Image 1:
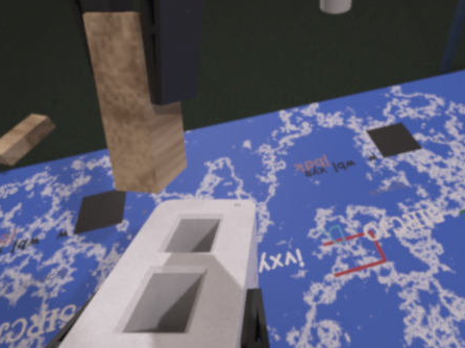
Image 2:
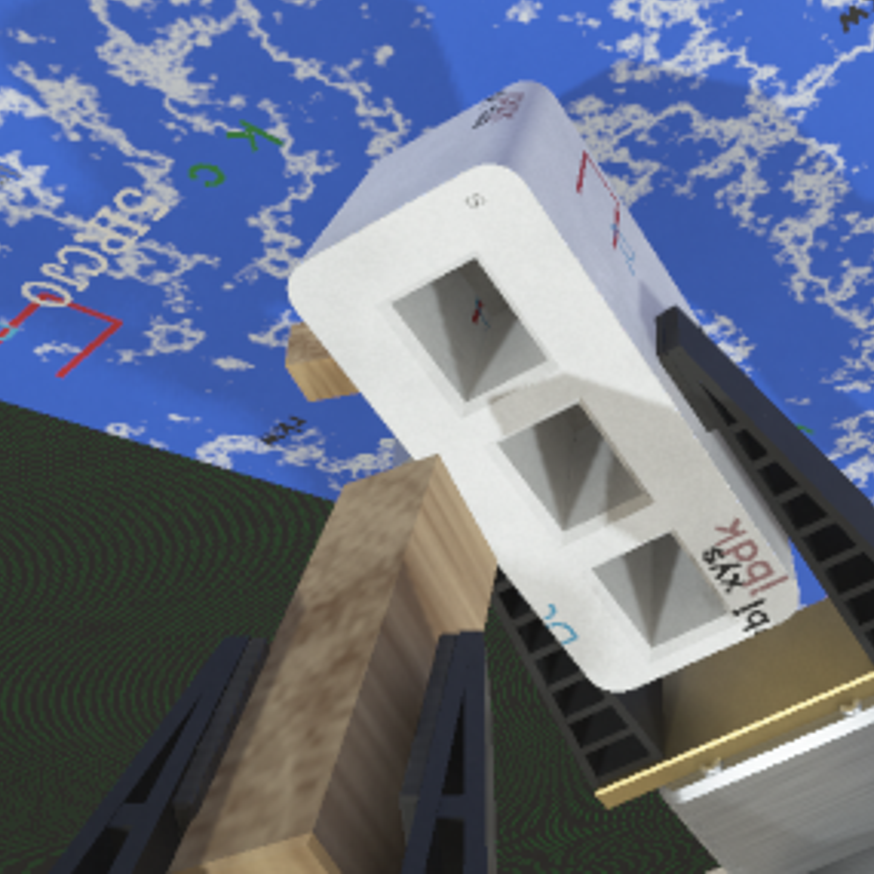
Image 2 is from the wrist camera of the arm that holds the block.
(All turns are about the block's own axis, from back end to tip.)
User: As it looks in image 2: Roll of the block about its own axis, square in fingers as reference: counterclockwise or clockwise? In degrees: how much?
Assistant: 20° counterclockwise

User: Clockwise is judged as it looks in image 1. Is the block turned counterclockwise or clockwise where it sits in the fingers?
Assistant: counterclockwise

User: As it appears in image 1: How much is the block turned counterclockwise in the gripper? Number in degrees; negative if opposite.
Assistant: 20
